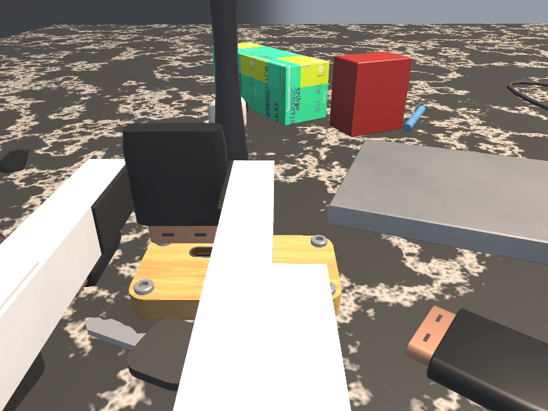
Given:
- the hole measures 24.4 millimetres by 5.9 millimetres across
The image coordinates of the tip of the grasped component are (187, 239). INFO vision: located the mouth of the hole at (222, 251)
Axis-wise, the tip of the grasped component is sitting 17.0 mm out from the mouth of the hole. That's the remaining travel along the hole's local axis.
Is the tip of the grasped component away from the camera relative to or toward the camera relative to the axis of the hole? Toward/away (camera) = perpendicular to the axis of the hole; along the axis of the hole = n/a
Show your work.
Tip at (187, 239), hole at (222, 251)
Gap along the axis ≈ 17.0 mm
Pushed straight in, it lands at (191, 279)
Its miss has a component of 24.0 px toward the camera
Scale that way ≈ 1.59 px/mm
Offset = 24.0 / 1.59 = 15.1 mm
Answer: toward
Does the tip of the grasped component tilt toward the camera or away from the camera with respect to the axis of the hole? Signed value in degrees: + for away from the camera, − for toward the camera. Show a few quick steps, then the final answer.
If it were straight, the grasped component would be seen about 58° from end-on
It's seen about 57° from end-on
Its back end leans 58 - 57 = 1° toward the camera, so its tip points away from the camera
Answer: 1
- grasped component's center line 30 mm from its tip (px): (176, 156)
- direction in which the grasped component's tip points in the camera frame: [0.01, 0.87, 0.49]
